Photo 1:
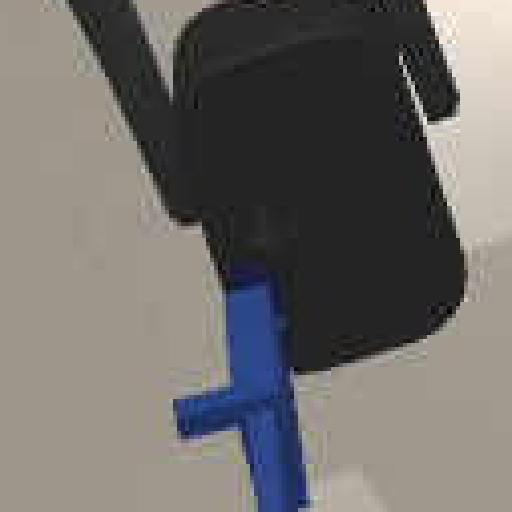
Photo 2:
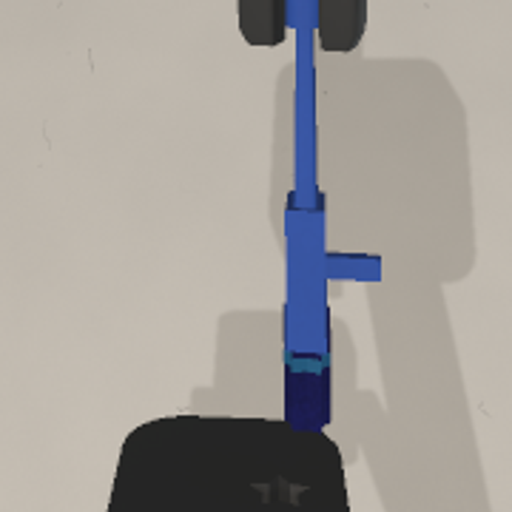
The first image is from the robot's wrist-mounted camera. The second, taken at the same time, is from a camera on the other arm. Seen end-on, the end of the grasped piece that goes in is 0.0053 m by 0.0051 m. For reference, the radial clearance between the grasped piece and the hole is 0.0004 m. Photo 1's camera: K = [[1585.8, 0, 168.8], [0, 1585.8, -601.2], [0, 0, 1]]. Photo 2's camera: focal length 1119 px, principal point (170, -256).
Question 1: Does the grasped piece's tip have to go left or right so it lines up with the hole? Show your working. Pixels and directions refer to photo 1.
Leading end at (252, 281), hole at (273, 227)
Gap along the axis ≈ 6.5 mm
Pushed straight in, it lands at (248, 245)
Its miss has a component of 26.7 px left
Scale that way ≈ 9.29 px/mm
Offset = 26.7 / 9.29 = 2.9 mm
Answer: right
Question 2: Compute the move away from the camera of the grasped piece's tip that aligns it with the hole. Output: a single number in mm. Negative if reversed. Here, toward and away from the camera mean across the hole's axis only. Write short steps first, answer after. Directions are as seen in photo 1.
Photo 1: leading end at (252, 281), hole at (273, 227)
Photo 2: leading end at (307, 424), hole at (279, 491)
Let g be the gap along the axis, d the offset away from photo 1's camera, and s the offset to the right in photo 1
s ≈ -2.9 mm
In photo 1 it looks 4.6 mm out along the axis: 0.49 g + 0.87 d + 0.01 s = 4.6
In photo 2 it looks 6.3 mm out along the axis: 0.89 g + 0.44 d + 0.08 s = 6.3
Solving: g = 6.5 mm, d = 1.6 mm
Answer: -1.6
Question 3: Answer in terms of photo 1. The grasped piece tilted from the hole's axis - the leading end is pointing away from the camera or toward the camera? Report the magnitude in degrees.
toward, 4 degrees
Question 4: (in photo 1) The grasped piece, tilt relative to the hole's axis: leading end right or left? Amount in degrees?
left, 1 degree
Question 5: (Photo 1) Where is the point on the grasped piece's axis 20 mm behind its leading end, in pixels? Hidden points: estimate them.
(267, 424)
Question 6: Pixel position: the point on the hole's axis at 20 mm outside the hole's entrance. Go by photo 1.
(287, 343)
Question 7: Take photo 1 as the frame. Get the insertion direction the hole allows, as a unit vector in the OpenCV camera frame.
[0.00, -0.03, 1.00]
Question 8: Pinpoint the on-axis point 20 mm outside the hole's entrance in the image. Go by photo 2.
(279, 300)
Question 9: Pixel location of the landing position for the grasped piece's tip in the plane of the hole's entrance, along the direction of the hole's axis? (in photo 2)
(307, 487)
